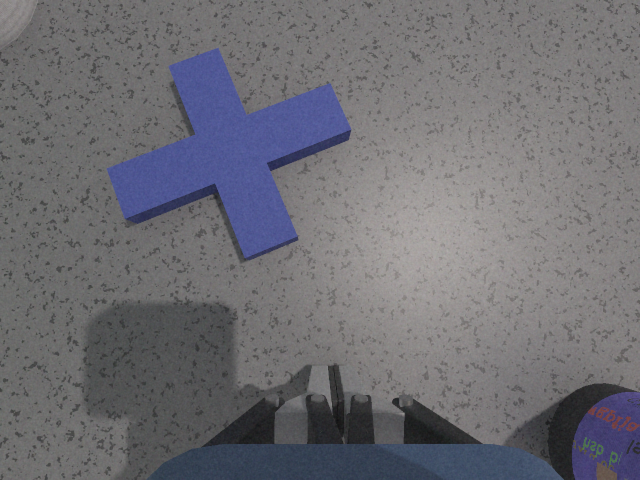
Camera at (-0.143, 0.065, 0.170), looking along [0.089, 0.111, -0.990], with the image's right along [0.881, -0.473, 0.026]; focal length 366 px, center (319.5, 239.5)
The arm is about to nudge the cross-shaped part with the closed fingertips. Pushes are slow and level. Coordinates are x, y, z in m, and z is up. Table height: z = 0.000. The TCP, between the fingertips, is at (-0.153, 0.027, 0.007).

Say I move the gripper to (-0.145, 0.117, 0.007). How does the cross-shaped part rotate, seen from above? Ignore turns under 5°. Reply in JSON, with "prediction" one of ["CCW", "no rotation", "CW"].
{"prediction": "no rotation"}
